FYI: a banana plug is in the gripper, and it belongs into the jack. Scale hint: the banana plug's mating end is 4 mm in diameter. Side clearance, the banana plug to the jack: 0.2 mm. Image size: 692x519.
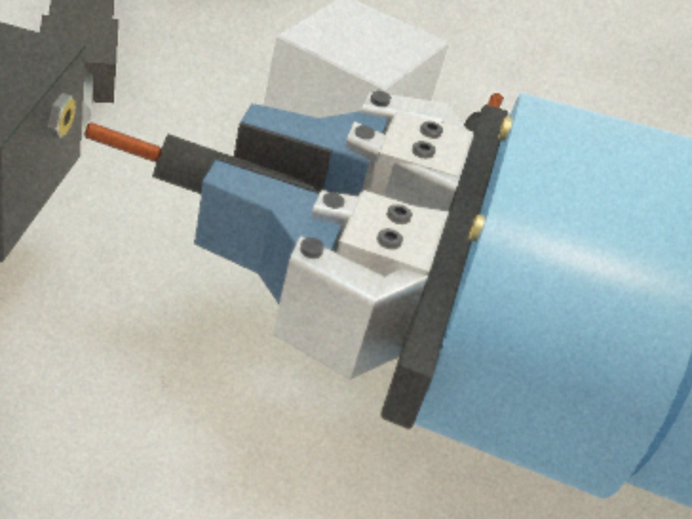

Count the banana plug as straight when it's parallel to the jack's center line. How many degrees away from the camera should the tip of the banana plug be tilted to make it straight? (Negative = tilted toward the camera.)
16°
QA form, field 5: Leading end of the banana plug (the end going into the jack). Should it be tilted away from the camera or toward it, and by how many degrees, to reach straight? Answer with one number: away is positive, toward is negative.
16°
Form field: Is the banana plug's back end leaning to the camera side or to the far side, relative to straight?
The back end leans 16° to the far side.
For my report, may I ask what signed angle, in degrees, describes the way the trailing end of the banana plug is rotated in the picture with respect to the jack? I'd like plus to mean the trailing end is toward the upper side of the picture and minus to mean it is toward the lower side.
-2°
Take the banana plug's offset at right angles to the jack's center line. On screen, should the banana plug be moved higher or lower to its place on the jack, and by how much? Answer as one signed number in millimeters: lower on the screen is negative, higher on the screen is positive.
+1.3 mm
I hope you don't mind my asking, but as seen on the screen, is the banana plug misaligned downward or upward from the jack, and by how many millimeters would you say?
Downward, 1.3 mm
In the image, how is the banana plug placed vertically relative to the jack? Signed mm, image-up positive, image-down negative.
-1.3 mm
